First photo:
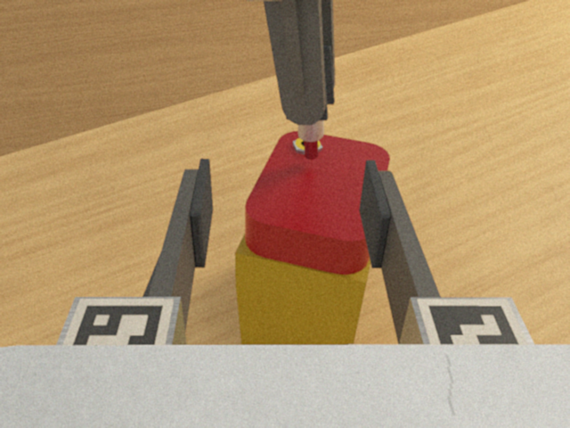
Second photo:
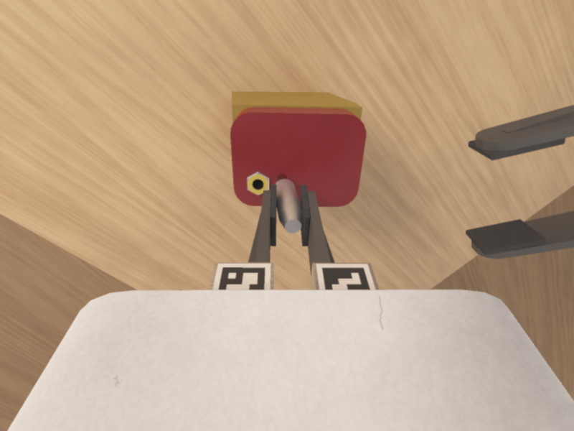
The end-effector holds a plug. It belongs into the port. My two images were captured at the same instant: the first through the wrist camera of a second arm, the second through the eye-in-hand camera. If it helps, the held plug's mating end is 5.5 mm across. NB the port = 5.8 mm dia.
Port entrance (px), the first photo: (307, 143)
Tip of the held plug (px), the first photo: (311, 157)
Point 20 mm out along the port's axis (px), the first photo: (311, 100)
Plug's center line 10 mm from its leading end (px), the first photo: (310, 136)
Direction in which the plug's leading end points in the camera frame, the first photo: [0.05, 0.72, 0.69]
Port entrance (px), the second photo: (258, 184)
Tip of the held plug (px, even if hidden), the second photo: (281, 178)
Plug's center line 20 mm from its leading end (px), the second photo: (286, 198)
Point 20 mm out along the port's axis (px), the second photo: (255, 201)
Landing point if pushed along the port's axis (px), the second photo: (281, 177)
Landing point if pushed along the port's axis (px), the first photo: (311, 160)
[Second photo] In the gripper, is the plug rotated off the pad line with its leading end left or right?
Left
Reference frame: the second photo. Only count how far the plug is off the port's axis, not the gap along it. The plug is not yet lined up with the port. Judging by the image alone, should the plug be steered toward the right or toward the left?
Toward the left
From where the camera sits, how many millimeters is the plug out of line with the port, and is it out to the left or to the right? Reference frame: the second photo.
12 mm, to the right
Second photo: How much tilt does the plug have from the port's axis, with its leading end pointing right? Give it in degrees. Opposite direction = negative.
-5
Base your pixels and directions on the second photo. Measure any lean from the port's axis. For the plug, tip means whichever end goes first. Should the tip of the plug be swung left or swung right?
It should be swung right.
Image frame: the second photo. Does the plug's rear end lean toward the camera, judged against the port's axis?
No
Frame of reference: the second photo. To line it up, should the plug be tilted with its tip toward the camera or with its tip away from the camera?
Tilt it 4° with its tip away from the camera.
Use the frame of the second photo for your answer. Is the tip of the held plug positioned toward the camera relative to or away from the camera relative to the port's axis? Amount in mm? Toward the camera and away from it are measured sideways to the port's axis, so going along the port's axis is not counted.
5 mm toward
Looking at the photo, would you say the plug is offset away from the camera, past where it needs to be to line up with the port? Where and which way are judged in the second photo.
No
